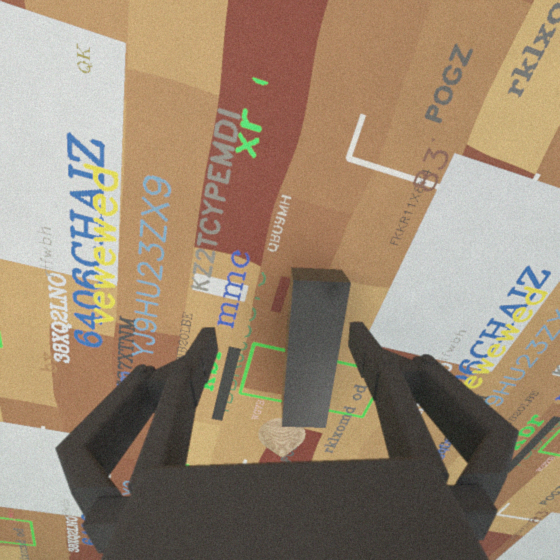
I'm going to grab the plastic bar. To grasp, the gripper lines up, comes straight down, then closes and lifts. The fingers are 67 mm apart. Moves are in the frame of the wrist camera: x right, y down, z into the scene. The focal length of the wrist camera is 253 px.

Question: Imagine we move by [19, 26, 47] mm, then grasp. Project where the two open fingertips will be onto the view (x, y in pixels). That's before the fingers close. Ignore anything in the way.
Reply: [261, 360] and [357, 356]

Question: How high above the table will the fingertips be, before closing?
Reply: 15 mm

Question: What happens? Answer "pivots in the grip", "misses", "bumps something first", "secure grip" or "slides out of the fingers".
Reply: secure grip
